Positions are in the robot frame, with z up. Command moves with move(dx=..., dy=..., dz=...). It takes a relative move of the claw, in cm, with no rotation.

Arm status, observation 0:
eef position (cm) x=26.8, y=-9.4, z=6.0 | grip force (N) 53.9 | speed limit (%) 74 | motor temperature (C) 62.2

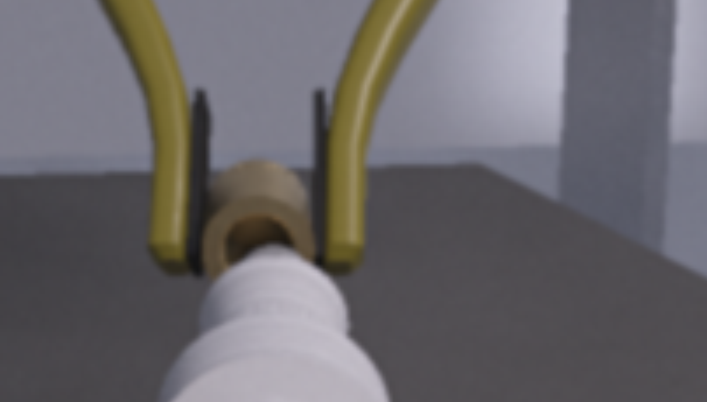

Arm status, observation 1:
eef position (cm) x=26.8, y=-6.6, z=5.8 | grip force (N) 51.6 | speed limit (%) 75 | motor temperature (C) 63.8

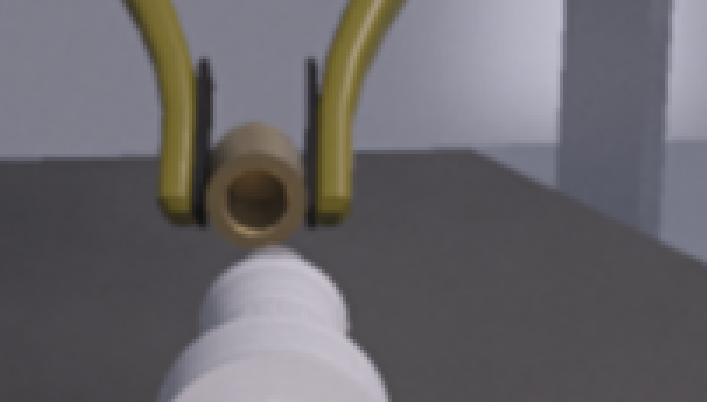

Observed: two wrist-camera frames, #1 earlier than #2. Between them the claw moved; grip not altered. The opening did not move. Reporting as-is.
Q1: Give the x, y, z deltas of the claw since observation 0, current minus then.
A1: x=0.0, y=2.8, z=-0.2
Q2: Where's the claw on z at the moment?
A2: 5.8 cm
